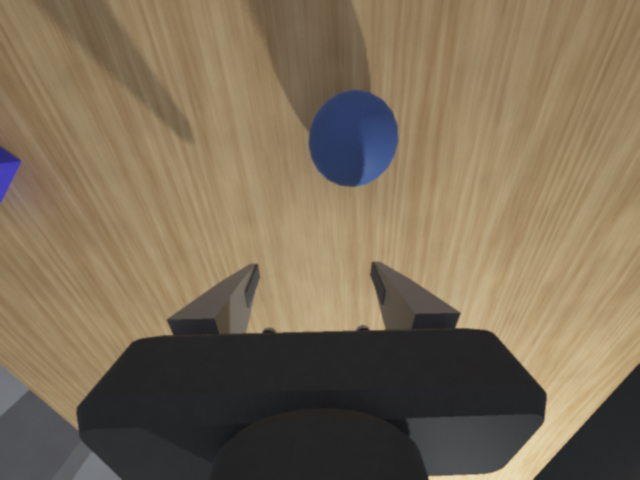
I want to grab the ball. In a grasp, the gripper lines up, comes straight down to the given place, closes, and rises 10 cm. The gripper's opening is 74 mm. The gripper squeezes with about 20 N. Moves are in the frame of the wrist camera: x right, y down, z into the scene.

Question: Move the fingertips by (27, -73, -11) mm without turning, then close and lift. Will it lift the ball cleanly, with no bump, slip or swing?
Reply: Yes
